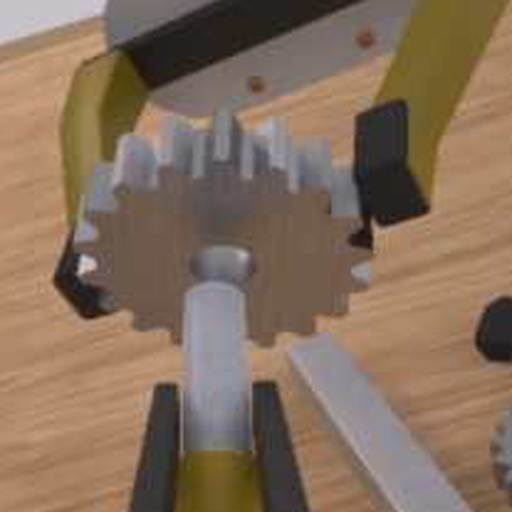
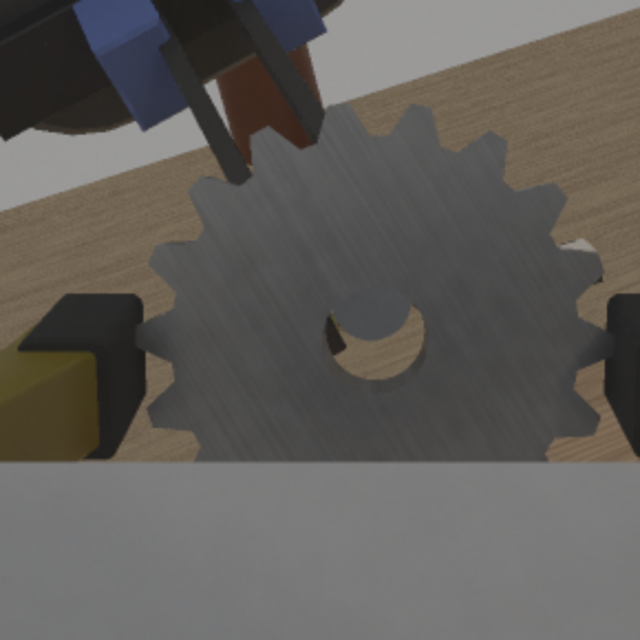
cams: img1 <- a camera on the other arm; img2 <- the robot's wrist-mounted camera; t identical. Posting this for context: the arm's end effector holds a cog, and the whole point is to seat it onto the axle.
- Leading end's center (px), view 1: [222, 267]
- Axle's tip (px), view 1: [214, 301]
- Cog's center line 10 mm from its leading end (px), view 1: [224, 227]
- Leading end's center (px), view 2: [375, 330]
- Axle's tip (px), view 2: [371, 300]
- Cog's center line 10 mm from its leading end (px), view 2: [375, 338]
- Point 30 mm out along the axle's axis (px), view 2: [390, 319]
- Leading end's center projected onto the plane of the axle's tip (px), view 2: [369, 323]
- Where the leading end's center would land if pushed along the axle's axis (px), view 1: [223, 310]
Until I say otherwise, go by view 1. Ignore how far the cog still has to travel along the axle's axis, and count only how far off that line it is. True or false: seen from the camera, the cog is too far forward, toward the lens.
False
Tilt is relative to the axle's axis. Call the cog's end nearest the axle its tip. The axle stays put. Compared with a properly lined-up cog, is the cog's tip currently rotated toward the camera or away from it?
The tip is rotated 2.0° away from the camera.
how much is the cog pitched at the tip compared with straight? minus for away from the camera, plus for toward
-2.0°
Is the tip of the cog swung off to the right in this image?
No.
